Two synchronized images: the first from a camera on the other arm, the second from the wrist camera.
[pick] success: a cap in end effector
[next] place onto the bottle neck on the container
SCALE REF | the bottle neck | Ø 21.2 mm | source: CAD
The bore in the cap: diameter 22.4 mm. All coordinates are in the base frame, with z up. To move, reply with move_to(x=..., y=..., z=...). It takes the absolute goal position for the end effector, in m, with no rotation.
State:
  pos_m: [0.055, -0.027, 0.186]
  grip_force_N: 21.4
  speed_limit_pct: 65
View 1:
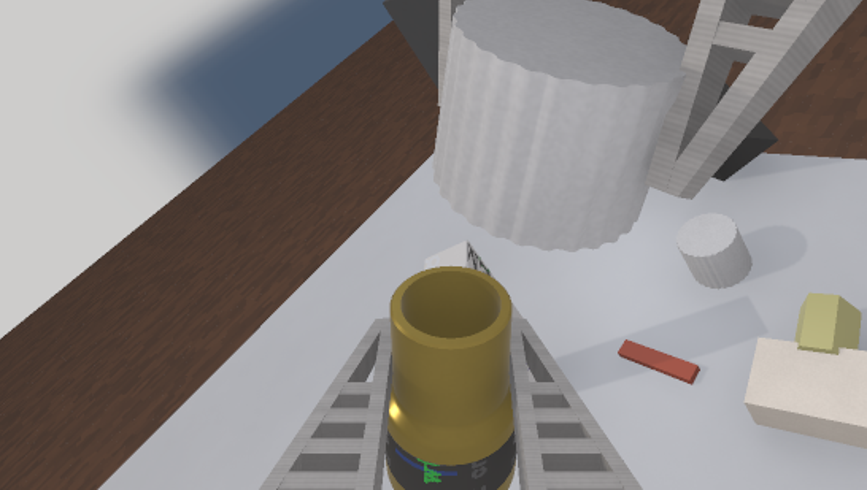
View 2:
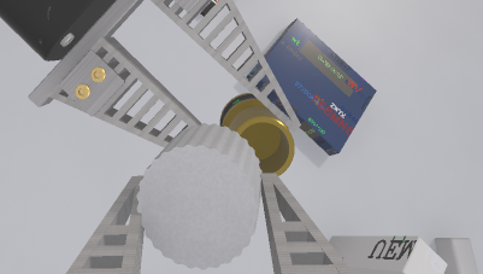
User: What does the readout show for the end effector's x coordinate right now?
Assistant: 0.055 m

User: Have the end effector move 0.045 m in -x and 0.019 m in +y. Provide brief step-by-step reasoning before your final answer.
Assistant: Now at [0.055, -0.027, 0.186]
Move by [-0.045, 0.019, 0.000]
x: 0.055 - 0.045 = 0.010
y: -0.027 + 0.019 = -0.008
z: 0.186 + 0.000 = 0.186
=> move_to(x=0.010, y=-0.008, z=0.186)

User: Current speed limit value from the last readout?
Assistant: 65%
